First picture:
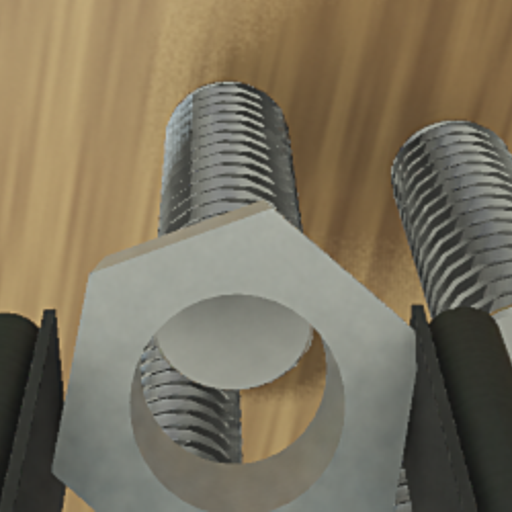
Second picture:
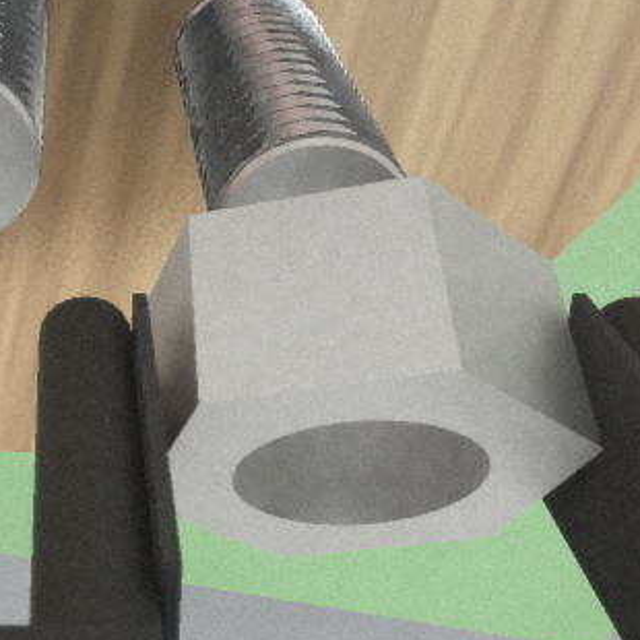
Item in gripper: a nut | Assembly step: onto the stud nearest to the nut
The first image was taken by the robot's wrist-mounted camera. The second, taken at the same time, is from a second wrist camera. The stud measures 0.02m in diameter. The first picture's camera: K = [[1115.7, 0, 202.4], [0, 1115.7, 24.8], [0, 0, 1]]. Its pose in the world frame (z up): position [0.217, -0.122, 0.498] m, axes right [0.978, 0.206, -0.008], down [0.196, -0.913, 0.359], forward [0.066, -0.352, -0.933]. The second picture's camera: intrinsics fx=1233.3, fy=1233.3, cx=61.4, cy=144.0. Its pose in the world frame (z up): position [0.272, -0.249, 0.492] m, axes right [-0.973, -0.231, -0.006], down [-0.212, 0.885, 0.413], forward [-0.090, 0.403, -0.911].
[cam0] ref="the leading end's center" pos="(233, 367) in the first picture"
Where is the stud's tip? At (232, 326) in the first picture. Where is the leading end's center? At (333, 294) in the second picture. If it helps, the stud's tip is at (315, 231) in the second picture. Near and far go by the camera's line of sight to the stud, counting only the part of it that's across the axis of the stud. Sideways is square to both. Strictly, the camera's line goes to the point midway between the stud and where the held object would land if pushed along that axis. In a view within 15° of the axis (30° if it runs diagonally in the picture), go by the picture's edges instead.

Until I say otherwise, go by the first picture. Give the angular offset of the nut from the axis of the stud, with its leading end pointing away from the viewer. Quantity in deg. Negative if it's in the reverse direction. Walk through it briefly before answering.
Leading end at (233, 367)
10 mm back along its center line: (235, 387)
If it were straight, that would be at (235, 431)
The difference has a component of 36.6 px toward the viewer
At about 8.06 px/mm, that's 36.6 / 8.06 = 4.5 mm
Its rear end leans asin(4.5 / 10) = 27° that way, so its leading end points away from the viewer
Answer: 27
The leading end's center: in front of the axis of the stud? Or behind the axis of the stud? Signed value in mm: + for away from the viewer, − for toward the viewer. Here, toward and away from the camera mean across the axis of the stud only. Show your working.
The first picture: leading end at (233, 367), stud at (232, 326)
The second picture: leading end at (333, 294), stud at (315, 231)
Let g be the gap along the axis, d the offset away from the first picture's camera, and s the offset to the right in the first picture
s ≈ 0.0 mm
In the first picture it looks 4.4 mm out along the axis: 0.59 g + 0.81 d = 4.4
In the second picture it looks 5.8 mm out along the axis: 0.51 g - 0.8 d - 0.33 s = 5.8
Solving: g = 9.3 mm, d = -1.3 mm
Answer: -1.3
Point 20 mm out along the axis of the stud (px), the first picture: (235, 447)
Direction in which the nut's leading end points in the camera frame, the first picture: [0.01, 0.11, 0.99]
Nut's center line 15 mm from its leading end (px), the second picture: (355, 453)
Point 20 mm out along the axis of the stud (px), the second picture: (361, 350)
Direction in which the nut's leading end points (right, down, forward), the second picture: [0.02, -0.78, 0.62]
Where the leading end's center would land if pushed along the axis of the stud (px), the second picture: (314, 244)
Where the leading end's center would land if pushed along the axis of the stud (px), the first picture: (232, 316)
